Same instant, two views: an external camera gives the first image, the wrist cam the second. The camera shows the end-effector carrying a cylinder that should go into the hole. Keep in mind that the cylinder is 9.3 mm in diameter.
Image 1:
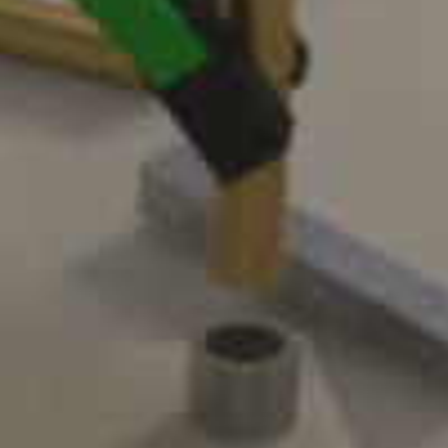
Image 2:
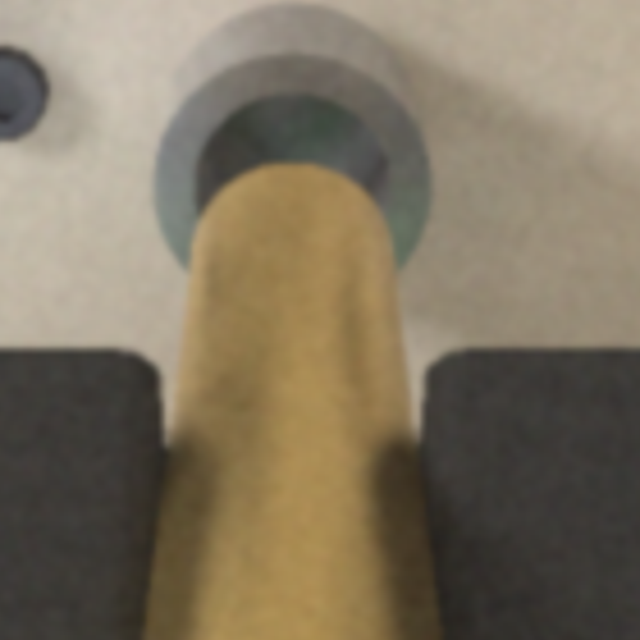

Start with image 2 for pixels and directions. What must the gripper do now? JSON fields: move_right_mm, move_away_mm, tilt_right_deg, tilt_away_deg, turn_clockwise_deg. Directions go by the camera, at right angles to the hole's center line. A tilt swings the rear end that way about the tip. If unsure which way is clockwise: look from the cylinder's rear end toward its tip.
{"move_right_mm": 0.0, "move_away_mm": 0.0, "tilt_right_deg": 0, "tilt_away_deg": 0, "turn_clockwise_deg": 0}
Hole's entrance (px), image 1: x=244, y=343
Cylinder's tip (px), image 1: x=246, y=271
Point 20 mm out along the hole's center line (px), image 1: x=249, y=199
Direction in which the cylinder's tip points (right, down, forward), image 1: [-0.01, 0.88, 0.48]
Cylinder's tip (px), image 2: x=292, y=259
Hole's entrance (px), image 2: x=292, y=188
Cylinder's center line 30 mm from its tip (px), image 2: x=292, y=589
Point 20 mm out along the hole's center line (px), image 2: x=292, y=345
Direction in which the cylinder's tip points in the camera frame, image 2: [0.00, -0.22, 0.97]
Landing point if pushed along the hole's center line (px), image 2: x=292, y=188
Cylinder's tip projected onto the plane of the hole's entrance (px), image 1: x=244, y=343
